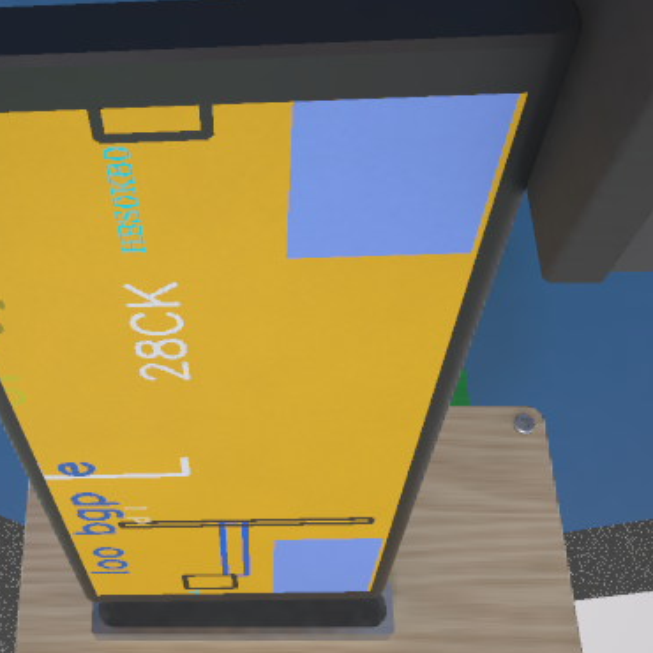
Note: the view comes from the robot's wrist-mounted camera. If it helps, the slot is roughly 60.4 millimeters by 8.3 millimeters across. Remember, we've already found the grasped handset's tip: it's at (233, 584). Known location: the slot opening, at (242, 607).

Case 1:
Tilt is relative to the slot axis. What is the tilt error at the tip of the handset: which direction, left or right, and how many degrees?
Right, 3°
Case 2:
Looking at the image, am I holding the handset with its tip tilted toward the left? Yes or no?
No
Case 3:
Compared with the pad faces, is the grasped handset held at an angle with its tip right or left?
right
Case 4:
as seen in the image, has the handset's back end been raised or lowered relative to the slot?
it's been raised.
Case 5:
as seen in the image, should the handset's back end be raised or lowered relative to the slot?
it should be lowered.
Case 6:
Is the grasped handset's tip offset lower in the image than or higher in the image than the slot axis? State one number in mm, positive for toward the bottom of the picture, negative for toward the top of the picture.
-1
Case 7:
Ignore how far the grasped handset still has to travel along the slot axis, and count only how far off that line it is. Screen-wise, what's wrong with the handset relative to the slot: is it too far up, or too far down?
It's too far up on the screen.
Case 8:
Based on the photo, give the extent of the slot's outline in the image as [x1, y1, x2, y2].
[100, 588, 385, 627]
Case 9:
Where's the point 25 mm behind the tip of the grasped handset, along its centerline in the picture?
(230, 536)
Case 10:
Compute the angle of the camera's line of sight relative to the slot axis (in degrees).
13°
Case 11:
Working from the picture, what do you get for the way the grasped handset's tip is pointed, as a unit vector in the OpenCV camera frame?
[0.05, 0.49, 0.87]
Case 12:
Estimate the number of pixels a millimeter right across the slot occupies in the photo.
4.8
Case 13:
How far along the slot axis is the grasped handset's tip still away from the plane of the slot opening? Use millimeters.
Unclear from nearly end-on: probably 7 to 28 mm. A look from the side would help.
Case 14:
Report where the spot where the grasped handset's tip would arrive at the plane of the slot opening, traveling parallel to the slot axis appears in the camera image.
(231, 601)
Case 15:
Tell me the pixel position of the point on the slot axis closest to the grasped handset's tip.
(245, 591)
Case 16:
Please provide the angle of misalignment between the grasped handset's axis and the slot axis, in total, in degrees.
6°
